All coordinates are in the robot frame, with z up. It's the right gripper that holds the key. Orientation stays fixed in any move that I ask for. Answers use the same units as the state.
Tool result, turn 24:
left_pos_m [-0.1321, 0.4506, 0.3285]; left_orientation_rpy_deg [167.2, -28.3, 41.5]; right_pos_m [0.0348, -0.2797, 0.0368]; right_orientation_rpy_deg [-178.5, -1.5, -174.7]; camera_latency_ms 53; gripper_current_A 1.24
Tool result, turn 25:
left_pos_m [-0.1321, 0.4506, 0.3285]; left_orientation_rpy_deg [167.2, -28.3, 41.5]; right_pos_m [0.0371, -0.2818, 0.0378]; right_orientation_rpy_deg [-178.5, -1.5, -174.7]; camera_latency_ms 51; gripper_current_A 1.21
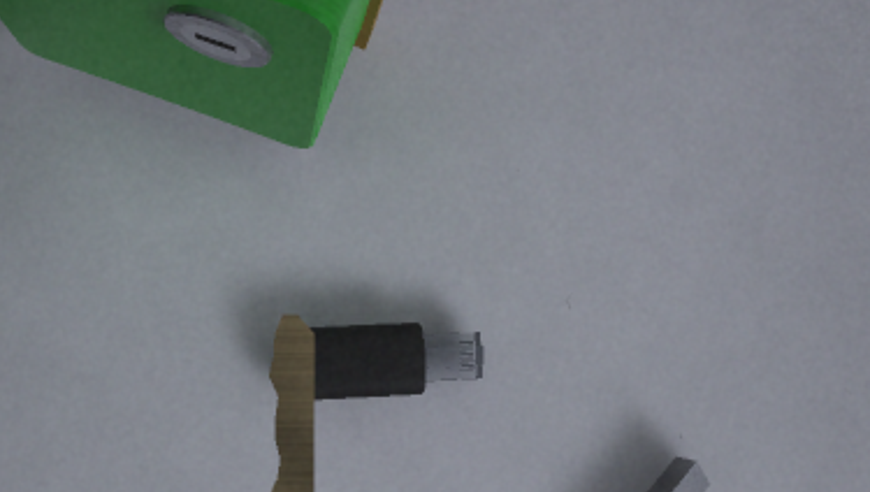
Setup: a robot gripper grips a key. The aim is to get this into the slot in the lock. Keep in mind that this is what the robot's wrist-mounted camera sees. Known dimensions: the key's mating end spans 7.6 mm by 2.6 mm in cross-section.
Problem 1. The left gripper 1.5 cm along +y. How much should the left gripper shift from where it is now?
[0.0000, 0.0150, 0.0000]
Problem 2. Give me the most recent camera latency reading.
51 ms
